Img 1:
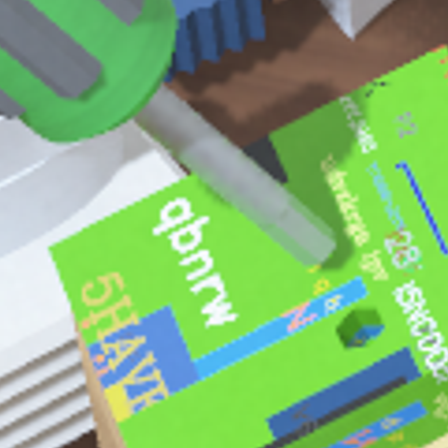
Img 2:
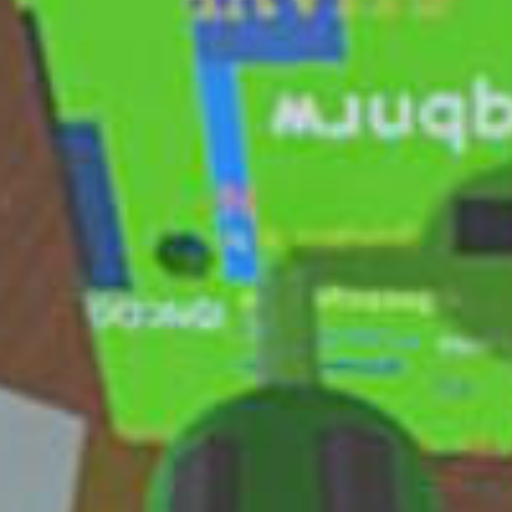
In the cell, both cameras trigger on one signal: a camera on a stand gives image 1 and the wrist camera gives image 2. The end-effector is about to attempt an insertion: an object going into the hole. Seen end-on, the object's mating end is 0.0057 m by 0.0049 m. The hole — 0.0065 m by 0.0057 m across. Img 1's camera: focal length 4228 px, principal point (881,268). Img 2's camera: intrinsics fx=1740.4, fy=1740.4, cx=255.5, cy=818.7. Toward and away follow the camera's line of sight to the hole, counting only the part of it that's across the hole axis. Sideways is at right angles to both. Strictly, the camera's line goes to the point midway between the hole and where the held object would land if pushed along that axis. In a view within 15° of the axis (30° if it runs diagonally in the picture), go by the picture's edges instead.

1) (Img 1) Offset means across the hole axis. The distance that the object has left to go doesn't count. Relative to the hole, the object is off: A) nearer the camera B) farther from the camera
B
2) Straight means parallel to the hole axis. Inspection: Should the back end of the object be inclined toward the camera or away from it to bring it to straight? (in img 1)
The back end should be inclined 12° toward the camera.
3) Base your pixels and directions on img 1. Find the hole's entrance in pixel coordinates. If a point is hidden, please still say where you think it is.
(360,328)
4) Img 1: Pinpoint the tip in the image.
(320,249)
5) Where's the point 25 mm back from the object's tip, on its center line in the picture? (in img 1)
(192,140)
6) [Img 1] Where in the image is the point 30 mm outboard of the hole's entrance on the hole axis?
(274,194)
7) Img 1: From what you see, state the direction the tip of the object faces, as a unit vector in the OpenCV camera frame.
[0.52, 0.51, 0.68]
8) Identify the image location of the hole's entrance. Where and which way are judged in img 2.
(184,256)
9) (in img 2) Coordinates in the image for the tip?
(286,284)
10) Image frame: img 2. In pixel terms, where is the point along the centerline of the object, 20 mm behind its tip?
(289,383)
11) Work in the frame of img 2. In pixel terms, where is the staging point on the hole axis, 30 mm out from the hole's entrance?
(124,480)
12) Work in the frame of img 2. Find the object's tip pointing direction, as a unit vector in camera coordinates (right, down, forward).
[0.00, -0.66, 0.76]
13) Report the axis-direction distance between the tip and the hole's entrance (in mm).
4.0
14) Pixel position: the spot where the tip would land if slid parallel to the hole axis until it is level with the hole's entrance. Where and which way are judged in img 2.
(292,256)
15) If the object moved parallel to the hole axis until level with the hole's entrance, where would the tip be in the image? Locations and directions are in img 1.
(331,266)
